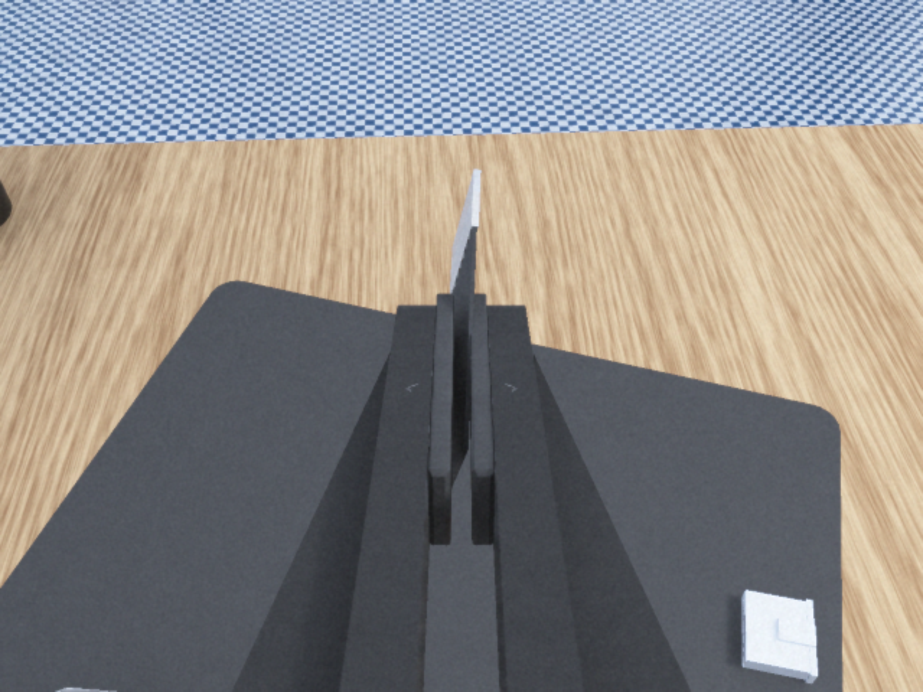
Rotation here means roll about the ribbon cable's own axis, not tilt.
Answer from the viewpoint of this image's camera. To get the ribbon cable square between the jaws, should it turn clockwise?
No
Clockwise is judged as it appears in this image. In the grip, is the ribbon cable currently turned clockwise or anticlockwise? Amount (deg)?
11° clockwise
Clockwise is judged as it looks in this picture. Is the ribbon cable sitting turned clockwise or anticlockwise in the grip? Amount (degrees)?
11° clockwise
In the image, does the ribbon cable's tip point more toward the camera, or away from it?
Away
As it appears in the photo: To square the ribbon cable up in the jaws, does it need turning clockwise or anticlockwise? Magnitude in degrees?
11° anticlockwise
